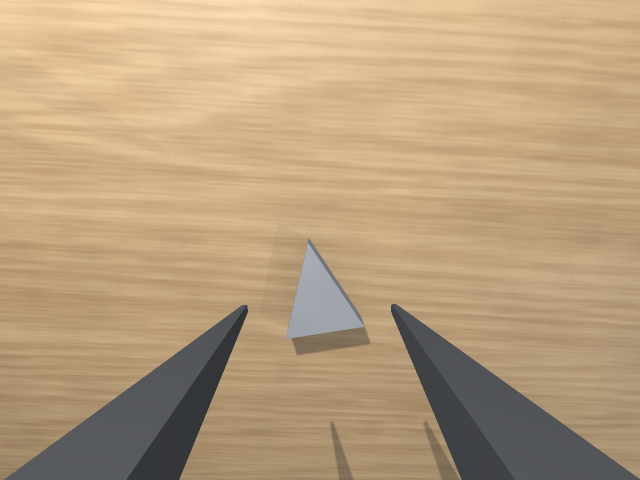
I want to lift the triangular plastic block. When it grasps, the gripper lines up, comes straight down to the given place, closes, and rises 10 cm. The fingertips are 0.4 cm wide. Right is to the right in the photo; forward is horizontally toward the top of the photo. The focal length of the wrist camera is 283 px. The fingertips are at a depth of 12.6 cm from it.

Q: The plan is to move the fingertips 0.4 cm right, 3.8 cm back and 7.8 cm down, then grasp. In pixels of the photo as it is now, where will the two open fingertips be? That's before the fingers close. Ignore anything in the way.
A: (282, 306) and (368, 305)

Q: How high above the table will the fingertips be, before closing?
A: 0.9 cm

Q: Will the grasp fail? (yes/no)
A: no
